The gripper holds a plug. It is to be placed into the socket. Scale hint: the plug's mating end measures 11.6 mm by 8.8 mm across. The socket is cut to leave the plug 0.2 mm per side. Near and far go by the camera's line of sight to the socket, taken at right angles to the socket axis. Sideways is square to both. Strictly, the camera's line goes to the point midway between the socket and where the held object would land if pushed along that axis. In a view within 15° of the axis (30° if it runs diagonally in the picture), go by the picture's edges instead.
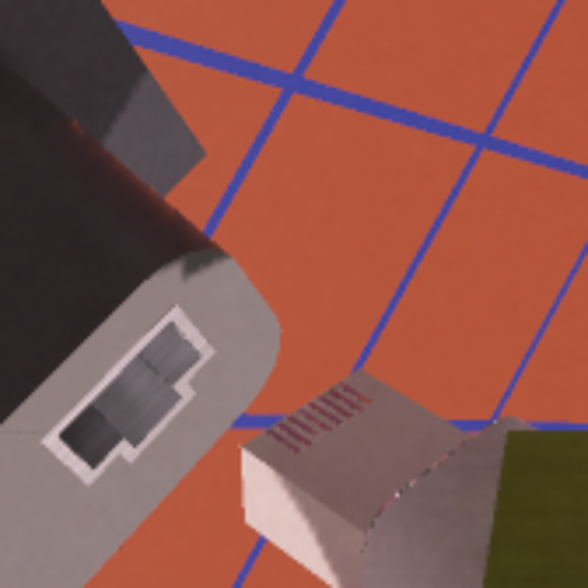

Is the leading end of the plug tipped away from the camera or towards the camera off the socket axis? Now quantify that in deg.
away, 8°

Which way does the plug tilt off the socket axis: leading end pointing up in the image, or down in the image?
down

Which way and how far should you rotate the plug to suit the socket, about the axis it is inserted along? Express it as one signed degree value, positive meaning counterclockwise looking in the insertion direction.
+30°

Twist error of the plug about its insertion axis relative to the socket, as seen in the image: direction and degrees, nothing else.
clockwise 30°
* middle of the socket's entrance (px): (132, 394)
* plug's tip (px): (301, 441)
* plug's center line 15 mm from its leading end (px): (442, 536)
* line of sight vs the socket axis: 55°
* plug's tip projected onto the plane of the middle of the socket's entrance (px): (159, 308)
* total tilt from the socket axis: 10°
